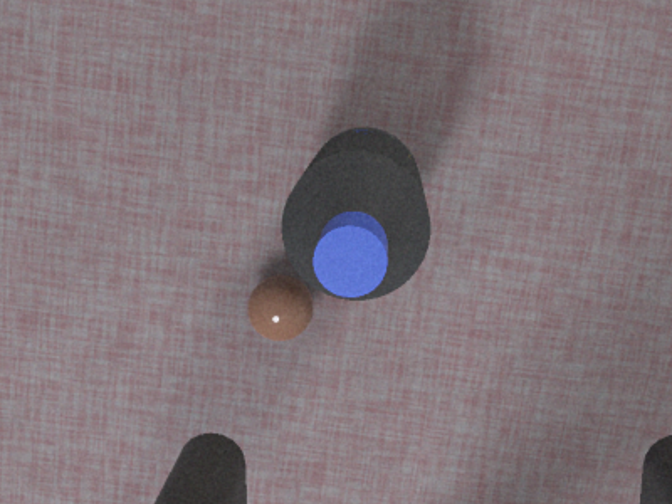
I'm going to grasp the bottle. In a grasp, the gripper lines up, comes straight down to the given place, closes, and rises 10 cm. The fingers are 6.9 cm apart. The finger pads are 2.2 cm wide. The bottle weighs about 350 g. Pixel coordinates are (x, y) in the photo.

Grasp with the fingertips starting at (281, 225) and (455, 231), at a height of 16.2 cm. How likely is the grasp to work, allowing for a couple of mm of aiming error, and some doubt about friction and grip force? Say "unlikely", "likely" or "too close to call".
too close to call
